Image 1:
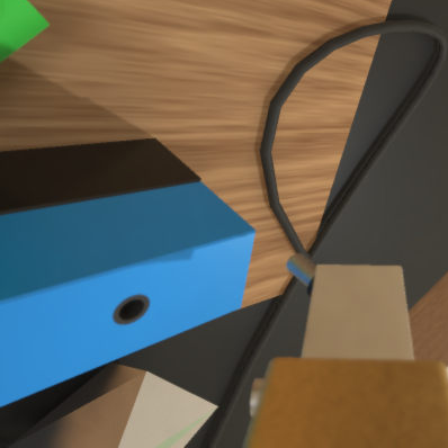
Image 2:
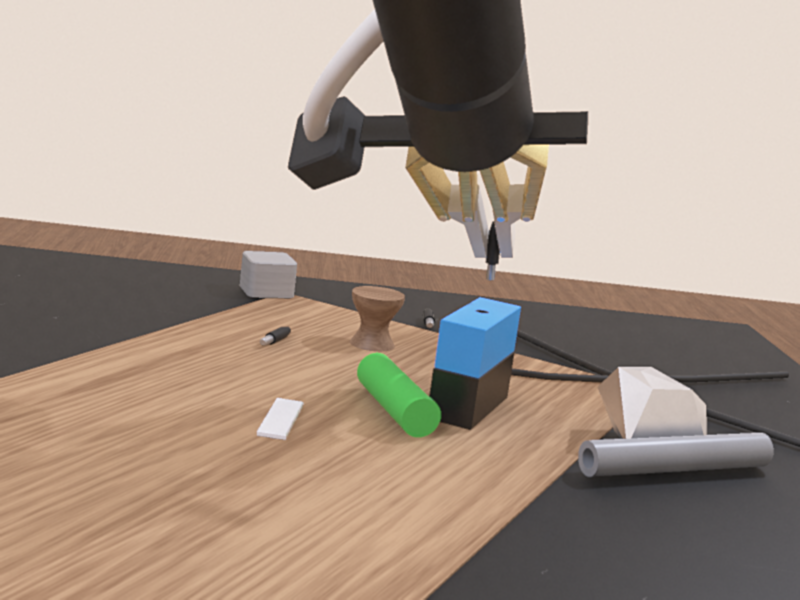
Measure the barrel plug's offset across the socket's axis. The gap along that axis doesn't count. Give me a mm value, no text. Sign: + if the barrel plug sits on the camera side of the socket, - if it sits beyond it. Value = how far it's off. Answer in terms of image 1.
-14.4

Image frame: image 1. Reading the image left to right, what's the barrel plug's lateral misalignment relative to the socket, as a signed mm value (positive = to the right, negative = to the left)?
+35.1 mm

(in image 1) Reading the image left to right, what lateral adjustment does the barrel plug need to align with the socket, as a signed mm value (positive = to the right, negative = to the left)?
-35.1 mm
